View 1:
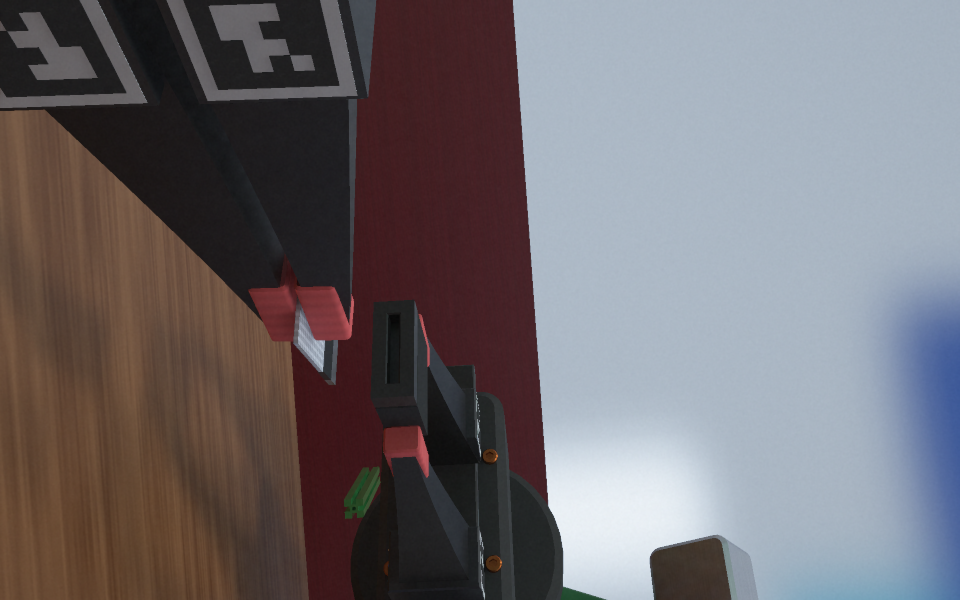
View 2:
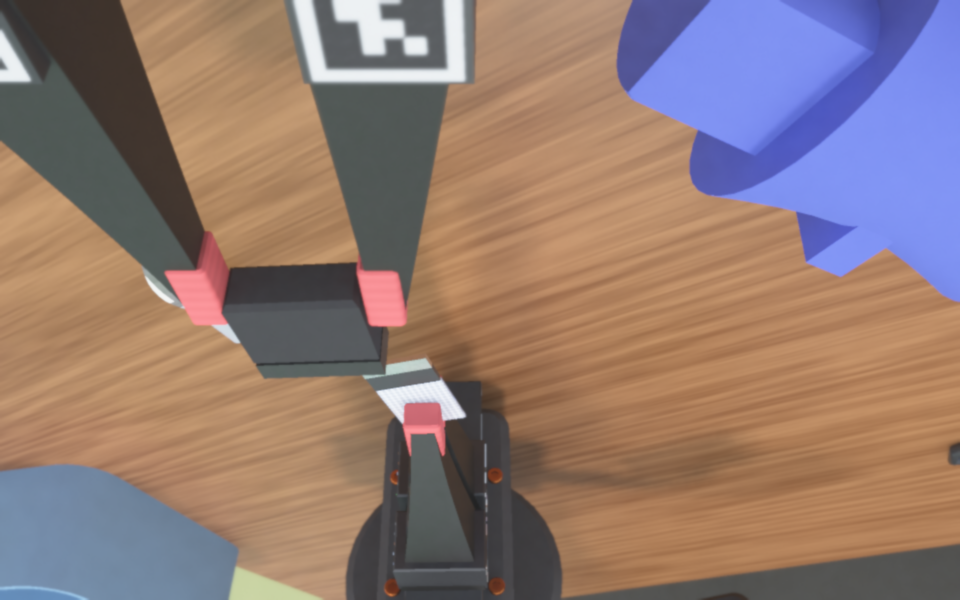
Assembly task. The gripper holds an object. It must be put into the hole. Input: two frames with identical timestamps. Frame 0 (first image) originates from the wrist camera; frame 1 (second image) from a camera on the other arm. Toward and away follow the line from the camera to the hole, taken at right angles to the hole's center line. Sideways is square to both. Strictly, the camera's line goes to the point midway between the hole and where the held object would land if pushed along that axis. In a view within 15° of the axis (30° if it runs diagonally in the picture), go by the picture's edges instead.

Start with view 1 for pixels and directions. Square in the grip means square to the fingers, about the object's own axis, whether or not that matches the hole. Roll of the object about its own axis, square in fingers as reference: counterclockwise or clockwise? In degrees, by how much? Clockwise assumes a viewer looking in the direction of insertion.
Clockwise, 1 degree
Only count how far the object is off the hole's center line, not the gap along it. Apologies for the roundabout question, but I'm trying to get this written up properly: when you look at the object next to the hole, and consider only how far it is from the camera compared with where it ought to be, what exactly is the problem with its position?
It's too close to the camera
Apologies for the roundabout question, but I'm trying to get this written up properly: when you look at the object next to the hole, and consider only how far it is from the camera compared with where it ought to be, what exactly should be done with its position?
Move it farther from the camera
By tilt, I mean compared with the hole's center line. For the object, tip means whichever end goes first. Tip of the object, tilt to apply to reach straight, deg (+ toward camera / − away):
10°
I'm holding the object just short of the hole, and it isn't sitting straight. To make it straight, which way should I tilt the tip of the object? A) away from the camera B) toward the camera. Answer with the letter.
B
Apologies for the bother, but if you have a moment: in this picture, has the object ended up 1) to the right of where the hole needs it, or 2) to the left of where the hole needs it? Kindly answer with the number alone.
2
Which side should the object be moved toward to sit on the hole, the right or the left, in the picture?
right
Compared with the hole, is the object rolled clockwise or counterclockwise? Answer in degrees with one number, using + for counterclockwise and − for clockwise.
-3
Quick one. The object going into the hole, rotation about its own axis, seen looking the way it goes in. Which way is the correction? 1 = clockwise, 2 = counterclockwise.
2
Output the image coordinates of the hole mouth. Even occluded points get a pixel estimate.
(393, 347)
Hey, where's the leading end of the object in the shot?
(334, 346)
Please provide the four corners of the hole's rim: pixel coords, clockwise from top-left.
(388, 314), (399, 313), (398, 382), (386, 382)
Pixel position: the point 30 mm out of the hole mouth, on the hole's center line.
(367, 274)
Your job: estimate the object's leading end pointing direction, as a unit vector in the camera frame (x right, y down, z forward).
[0.04, 0.32, 0.95]
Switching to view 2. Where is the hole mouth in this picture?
(327, 355)
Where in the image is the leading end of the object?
(391, 361)
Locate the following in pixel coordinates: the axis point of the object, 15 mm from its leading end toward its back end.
(415, 394)
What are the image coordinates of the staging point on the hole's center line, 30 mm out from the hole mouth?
(360, 422)
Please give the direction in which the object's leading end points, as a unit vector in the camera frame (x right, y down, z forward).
[-0.27, -0.53, -0.80]
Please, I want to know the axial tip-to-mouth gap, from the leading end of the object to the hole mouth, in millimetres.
18.3 mm
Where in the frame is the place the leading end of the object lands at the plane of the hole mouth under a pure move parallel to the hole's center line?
(374, 315)
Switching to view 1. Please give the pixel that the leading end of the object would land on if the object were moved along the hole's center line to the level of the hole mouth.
(353, 385)
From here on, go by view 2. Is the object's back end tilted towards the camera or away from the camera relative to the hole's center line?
Towards
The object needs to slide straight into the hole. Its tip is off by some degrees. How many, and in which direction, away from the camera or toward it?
6 degrees, away from the camera.
